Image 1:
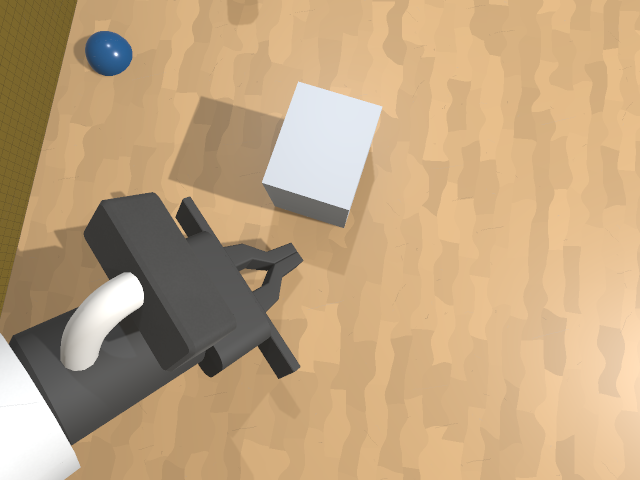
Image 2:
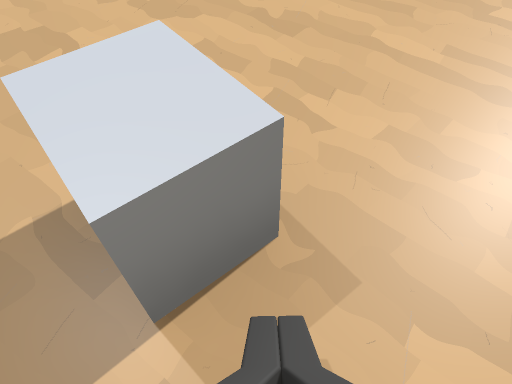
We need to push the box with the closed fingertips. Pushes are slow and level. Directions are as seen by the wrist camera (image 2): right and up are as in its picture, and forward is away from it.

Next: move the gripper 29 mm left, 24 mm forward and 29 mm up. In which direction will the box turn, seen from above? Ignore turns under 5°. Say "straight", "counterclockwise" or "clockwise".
straight

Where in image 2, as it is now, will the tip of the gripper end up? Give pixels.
[194, 232]

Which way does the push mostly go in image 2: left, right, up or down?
up

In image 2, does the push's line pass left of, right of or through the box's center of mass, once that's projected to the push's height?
Through it

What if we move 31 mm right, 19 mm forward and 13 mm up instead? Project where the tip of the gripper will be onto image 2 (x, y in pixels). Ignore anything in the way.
[361, 277]

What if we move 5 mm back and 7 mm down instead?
[278, 365]

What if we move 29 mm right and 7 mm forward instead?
[366, 328]
